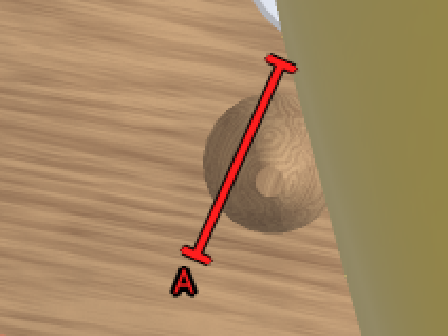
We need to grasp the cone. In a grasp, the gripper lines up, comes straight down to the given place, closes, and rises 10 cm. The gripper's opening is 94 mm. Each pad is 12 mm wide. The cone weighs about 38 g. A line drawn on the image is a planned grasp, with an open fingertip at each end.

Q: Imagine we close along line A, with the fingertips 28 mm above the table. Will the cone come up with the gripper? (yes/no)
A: no
